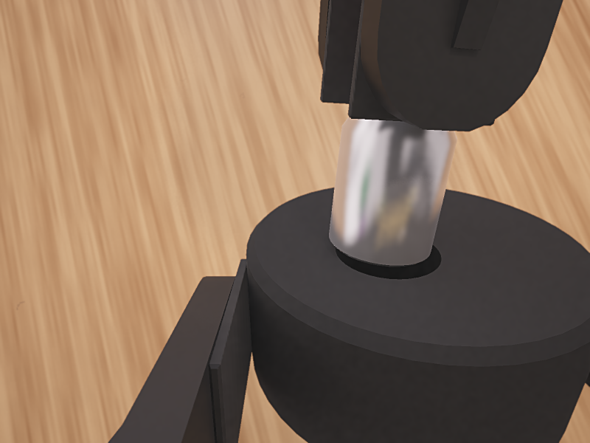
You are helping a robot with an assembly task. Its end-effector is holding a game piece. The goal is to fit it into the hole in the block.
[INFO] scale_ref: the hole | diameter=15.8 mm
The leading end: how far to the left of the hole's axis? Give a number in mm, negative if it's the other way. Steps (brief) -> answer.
Leading end at (378, 243), hole at (387, 250)
Gap along the axis ≈ 0.7 mm
Pushed straight in, it lands at (378, 247)
Its miss has a component of 9.4 px to the left
Scale that way ≈ 6.64 px/mm
Offset = 9.4 / 6.64 = 1.4 mm
=> 1.4

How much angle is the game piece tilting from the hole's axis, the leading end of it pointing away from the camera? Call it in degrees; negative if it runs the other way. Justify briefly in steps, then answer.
If it were straight, the game piece would be seen about 63° from end-on
It's seen about 65° from end-on
Its tail end leans 65 - 63 = 2° further from the camera, so its leading end points nearer to the camera
=> -2

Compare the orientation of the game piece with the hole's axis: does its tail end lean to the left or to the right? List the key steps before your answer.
Leading end at (378, 243)
10 mm back along its center line: (389, 181)
If it were straight, that would be at (384, 181)
The difference has a component of 4.9 px to the right
At about 7.09 px/mm, that's 4.9 / 7.09 = 0.7 mm
Its tail end leans asin(0.7 / 10) = 4° that way, so its leading end points to the left
=> right

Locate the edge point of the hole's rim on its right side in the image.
(441, 257)

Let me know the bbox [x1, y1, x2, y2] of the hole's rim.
[335, 228, 441, 279]
